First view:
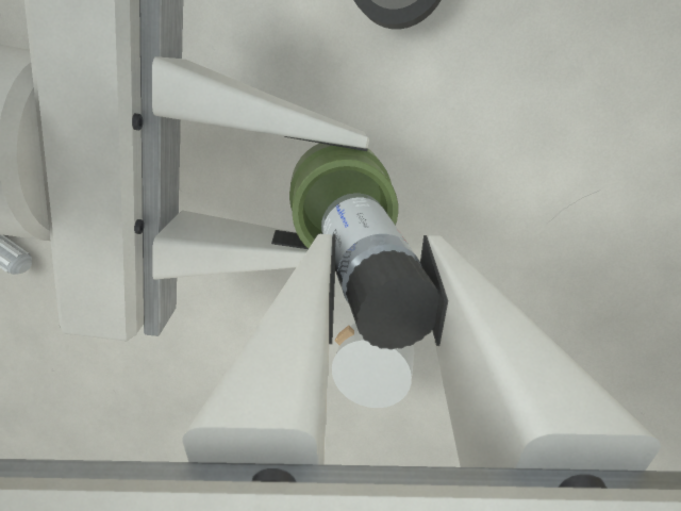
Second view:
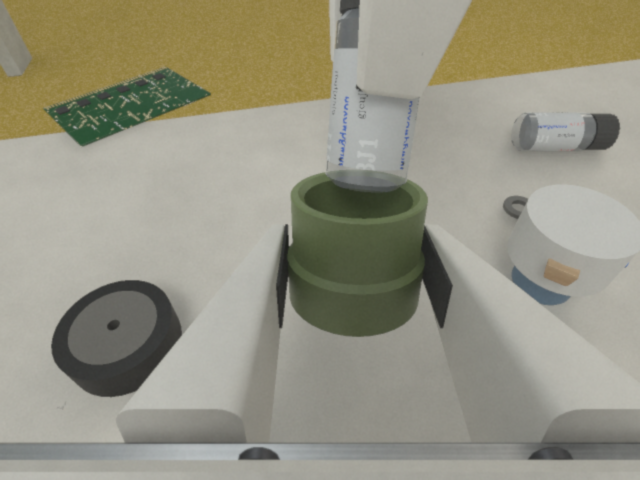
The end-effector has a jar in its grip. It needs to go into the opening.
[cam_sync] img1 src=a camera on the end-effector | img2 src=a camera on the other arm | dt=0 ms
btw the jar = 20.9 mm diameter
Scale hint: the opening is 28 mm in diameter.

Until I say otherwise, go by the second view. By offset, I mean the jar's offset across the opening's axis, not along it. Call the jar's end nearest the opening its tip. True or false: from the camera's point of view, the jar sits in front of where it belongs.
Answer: False
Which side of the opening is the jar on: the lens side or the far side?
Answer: the far side
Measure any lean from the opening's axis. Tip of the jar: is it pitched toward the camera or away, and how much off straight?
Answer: Toward, 8°
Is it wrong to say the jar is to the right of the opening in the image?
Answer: No
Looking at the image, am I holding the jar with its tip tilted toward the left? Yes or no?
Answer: Yes
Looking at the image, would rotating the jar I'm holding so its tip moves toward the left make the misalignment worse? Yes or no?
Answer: Yes
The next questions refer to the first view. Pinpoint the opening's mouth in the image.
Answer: x=345, y=213
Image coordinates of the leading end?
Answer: x=352, y=221
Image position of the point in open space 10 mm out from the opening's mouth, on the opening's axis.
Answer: x=348, y=224
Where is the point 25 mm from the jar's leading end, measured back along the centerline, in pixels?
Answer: x=371, y=259
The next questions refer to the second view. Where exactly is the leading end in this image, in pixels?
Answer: x=365, y=183
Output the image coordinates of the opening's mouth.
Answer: x=358, y=191
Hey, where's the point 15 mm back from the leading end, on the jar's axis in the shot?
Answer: x=371, y=123
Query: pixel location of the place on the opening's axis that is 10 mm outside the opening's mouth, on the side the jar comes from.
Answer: x=360, y=153
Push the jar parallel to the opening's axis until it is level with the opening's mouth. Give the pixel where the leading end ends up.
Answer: x=364, y=188
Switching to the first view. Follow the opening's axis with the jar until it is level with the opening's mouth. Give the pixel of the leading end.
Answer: x=352, y=220
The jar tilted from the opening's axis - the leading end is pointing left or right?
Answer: left
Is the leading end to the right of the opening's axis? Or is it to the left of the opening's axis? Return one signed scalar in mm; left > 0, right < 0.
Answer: -1.4
